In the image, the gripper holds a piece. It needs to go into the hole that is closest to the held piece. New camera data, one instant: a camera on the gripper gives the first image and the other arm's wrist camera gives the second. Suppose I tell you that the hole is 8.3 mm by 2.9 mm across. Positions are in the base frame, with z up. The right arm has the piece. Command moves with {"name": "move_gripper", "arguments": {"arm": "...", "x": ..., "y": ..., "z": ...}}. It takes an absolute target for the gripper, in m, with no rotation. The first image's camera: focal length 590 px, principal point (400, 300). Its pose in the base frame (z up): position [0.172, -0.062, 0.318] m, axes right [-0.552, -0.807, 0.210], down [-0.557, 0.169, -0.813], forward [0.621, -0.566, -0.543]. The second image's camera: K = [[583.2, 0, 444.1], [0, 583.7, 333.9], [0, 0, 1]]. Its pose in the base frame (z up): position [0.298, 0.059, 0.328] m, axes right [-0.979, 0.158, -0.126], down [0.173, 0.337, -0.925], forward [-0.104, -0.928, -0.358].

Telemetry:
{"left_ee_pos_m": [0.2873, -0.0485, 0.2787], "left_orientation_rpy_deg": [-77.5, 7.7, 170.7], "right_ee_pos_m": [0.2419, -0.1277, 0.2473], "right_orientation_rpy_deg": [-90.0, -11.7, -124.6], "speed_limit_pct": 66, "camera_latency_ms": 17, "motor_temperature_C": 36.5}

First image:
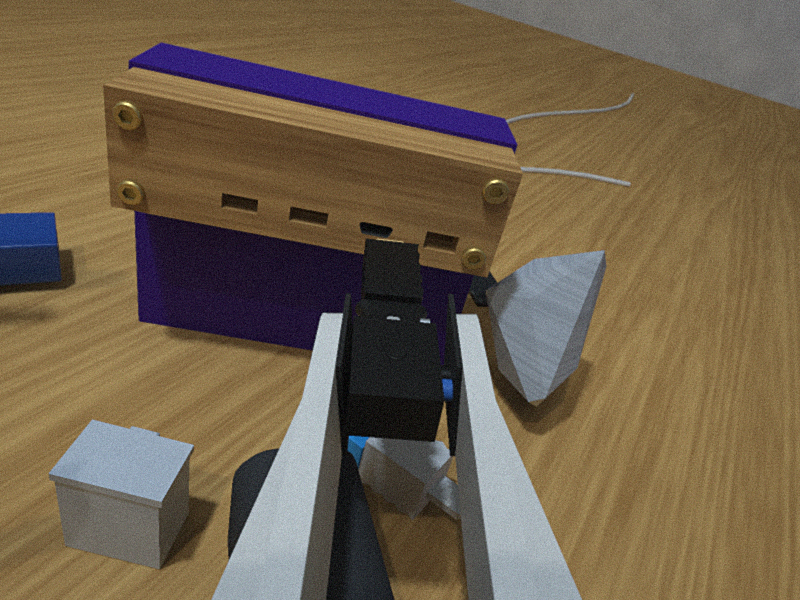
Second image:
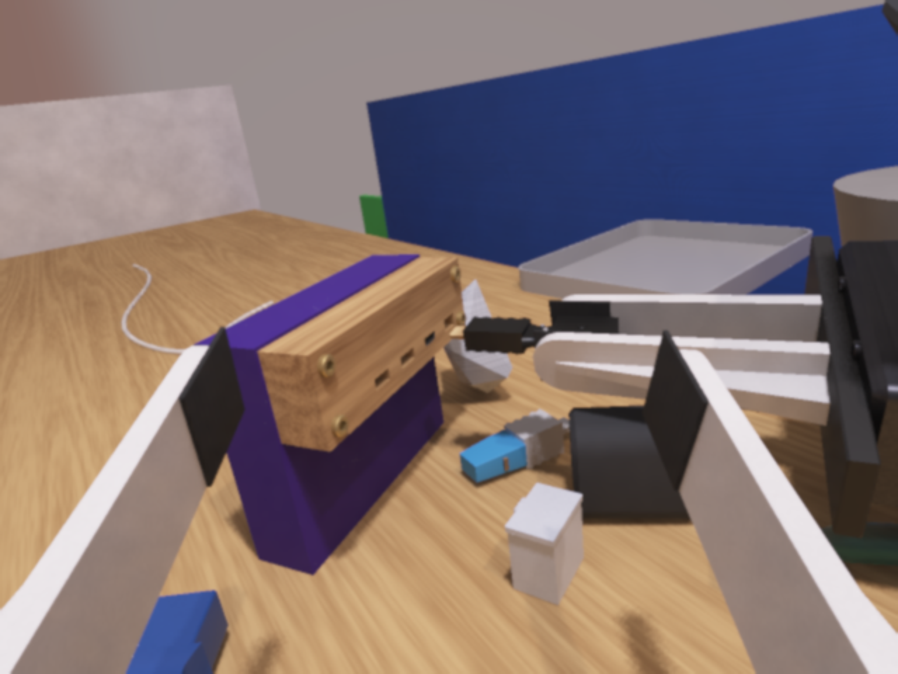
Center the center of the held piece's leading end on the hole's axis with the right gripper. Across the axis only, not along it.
{"name": "move_gripper", "arguments": {"arm": "right", "x": 0.2440, "y": -0.1247, "z": 0.2459}}
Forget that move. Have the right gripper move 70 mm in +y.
{"name": "move_gripper", "arguments": {"arm": "right", "x": 0.2419, "y": -0.0577, "z": 0.2473}}
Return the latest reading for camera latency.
17 ms
